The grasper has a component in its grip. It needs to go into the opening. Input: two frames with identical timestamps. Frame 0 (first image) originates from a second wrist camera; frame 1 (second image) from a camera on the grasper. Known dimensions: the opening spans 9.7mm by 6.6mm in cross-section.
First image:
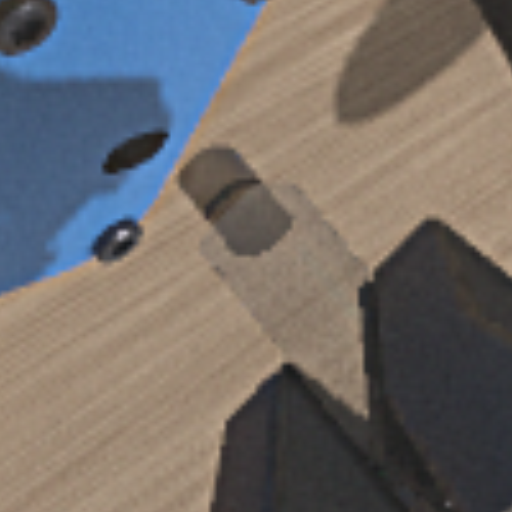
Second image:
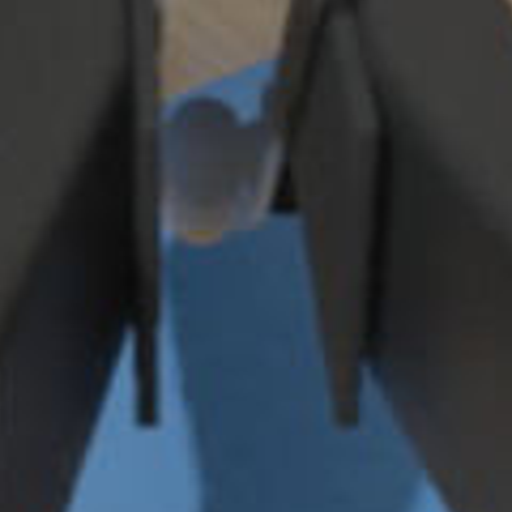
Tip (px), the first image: (205, 165)
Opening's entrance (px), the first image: (135, 152)
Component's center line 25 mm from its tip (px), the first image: (350, 339)
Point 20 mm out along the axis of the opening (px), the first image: (236, 278)
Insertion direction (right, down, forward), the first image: [-0.61, -0.70, 0.37]
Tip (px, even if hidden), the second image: (198, 192)
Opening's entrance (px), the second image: (276, 165)
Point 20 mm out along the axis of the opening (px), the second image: (296, 90)
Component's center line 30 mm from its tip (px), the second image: (219, 60)
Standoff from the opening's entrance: 10.3 mm
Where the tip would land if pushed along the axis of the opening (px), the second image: (193, 226)
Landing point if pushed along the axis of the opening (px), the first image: (151, 99)

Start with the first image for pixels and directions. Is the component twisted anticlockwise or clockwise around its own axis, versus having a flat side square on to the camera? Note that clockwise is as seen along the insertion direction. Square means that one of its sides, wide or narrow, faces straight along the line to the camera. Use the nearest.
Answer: Anticlockwise

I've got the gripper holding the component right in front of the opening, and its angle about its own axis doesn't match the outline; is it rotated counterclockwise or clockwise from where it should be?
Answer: It's rotated 23° clockwise from where it should be.

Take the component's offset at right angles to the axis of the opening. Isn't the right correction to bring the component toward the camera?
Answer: No

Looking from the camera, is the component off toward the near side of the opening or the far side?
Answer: Near side

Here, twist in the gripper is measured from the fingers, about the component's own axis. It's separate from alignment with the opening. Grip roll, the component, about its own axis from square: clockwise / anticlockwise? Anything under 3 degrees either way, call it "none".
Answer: none

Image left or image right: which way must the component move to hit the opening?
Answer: Image left

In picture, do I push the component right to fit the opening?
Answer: No

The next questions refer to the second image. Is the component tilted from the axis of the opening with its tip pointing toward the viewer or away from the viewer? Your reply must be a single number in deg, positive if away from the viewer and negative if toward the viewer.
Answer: -1
